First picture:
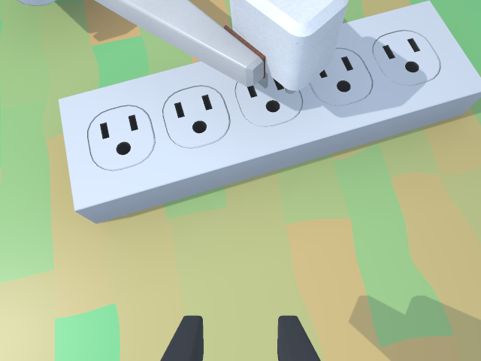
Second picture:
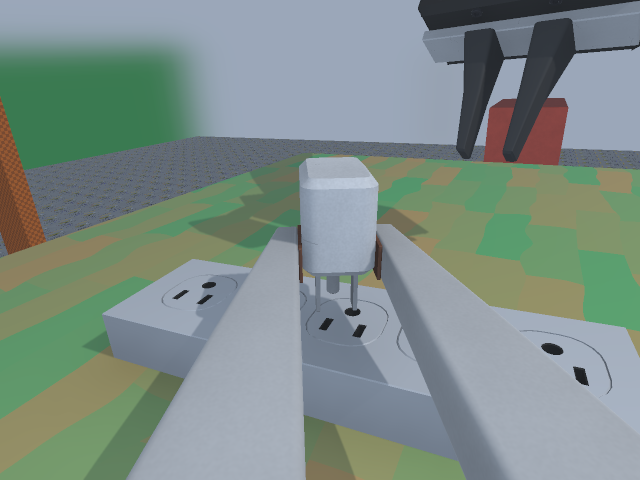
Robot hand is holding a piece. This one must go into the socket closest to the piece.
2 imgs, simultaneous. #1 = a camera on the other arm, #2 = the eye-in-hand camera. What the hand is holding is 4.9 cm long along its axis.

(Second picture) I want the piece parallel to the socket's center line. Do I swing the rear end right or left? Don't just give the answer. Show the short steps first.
Tip at (334, 299)
30 mm back along its center line: (335, 222)
If it were straight, that would be at (331, 222)
The difference has a component of 3.0 px right
At about 2.95 px/mm, that's 3.0 / 2.95 = 1.0 mm
Its rear end leans asin(1.0 / 30) = 2° that way, so its tip points left
So: left
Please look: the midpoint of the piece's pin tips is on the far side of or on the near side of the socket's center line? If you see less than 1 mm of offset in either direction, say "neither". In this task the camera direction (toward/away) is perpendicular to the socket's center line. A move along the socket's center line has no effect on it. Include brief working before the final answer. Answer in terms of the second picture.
The second picture: tip at (334, 299), socket at (347, 319)
The first picture: tip at (280, 81), socket at (268, 95)
Let g be the gap along the axis, d the offset away from the second picture's camera, and s the offset to the right in the second picture
s ≈ -4.6 mm
In the second picture it looks 7.4 mm out along the axis: 0.84 g + 0.55 d + 0.01 s = 7.4
In the first picture it looks 6.0 mm out along the axis: 0.56 g - 0.6 d - 0.57 s = 6.0
Solving: g = 7.8 mm, d = 1.6 mm
So: far side
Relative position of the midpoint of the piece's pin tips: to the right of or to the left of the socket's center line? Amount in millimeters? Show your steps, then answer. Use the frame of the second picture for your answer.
Tip at (334, 299), socket at (347, 319)
Gap along the axis ≈ 7.8 mm
Pushed straight in, it lands at (335, 317)
Its miss has a component of 12.3 px left
Scale that way ≈ 2.69 px/mm
Offset = 12.3 / 2.69 = 4.6 mm
So: left, 4.6 mm
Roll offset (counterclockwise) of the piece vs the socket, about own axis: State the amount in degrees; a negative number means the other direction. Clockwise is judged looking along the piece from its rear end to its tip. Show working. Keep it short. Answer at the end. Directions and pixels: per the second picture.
Across its tip, its midline runs from (315, 300) to (353, 298)
Matched to the socket, that would run from (316, 295) to (352, 303)
So it's rolled about 27° counterclockwise
So: 27
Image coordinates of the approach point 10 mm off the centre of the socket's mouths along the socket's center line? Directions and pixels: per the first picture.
(269, 81)
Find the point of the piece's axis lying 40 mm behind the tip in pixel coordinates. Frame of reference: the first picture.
(285, 6)
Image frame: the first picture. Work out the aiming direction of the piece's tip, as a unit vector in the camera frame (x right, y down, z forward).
[0.06, 0.34, 0.94]
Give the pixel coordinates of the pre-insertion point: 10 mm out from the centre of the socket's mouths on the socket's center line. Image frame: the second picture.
(346, 296)
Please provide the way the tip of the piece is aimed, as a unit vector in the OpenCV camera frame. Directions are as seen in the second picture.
[0.01, 0.92, 0.39]
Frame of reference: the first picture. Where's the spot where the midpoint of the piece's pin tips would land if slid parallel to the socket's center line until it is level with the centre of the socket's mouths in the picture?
(278, 92)
